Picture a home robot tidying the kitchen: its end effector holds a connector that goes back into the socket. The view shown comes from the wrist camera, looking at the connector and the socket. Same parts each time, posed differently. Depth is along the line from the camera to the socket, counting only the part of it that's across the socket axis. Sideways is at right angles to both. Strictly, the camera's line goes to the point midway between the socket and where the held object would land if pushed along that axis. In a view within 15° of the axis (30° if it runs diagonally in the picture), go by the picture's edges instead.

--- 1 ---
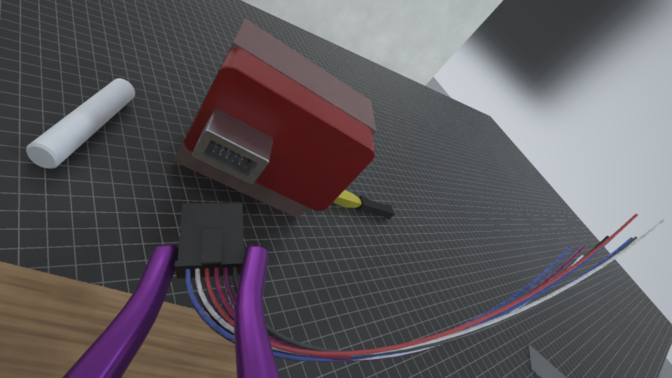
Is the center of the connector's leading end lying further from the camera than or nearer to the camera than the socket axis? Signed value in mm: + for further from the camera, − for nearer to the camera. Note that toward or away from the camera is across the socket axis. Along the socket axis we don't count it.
2

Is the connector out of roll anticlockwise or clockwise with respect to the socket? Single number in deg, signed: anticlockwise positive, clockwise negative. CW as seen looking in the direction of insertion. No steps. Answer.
22.4

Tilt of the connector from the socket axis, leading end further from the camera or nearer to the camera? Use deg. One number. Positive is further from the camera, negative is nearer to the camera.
-7.1

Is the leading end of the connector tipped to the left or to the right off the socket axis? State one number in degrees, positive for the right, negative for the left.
-13.0
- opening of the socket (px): (230, 159)

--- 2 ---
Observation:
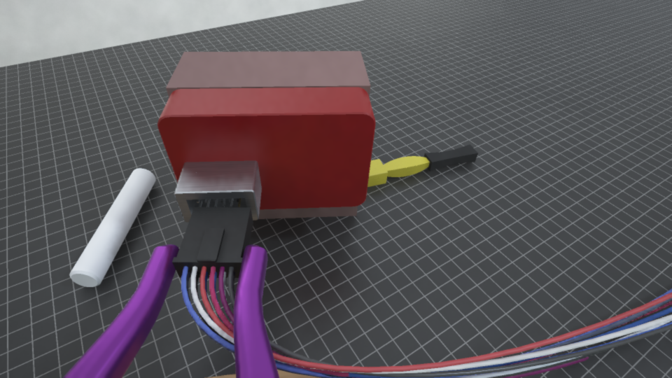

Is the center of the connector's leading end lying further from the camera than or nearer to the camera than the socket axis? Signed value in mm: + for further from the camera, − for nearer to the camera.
1

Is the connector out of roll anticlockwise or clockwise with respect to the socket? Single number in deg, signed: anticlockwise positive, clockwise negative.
0.0

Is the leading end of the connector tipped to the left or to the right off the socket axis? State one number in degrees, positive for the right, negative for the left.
3.1
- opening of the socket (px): (218, 207)

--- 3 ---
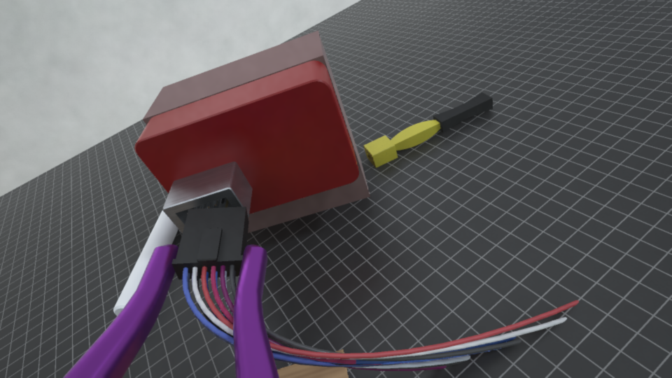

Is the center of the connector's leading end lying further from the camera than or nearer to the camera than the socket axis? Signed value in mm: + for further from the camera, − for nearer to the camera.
-4

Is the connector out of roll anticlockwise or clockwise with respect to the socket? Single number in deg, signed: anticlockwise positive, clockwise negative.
-18.9

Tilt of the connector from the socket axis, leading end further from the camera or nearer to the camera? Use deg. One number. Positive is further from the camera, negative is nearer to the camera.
-3.7

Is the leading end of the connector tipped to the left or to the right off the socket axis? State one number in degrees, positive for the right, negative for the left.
-1.5
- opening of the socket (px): (206, 213)

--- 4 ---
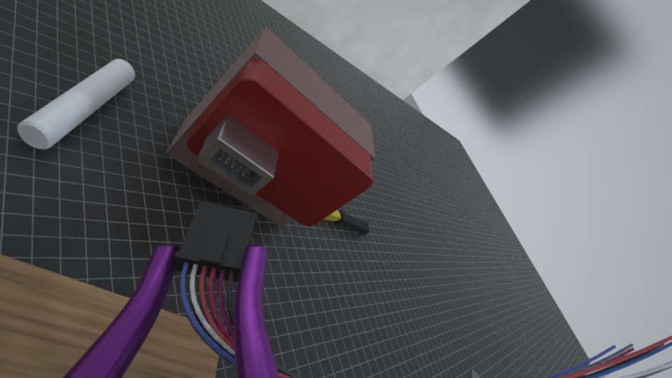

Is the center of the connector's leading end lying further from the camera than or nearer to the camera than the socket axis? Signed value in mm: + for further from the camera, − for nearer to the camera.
1

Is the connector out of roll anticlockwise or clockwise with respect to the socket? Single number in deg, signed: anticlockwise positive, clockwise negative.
30.5

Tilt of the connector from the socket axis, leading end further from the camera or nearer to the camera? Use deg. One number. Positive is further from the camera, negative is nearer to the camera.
-3.2

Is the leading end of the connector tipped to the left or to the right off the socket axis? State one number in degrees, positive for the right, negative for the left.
1.5
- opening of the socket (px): (236, 169)

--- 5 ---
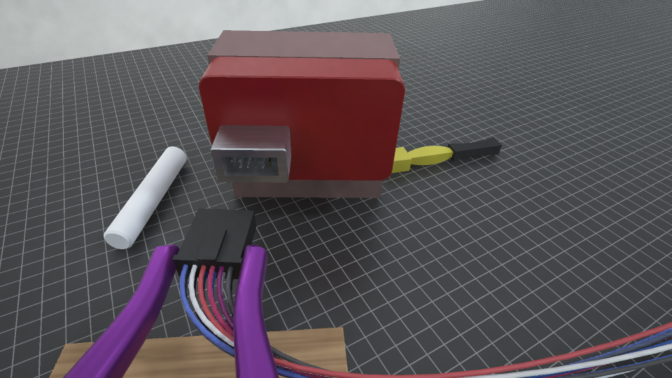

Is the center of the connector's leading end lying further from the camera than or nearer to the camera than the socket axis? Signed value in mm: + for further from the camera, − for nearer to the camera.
14

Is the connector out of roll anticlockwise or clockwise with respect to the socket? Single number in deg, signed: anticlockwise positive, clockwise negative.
0.0

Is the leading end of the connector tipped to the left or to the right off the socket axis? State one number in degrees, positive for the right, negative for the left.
3.1
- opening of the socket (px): (250, 166)
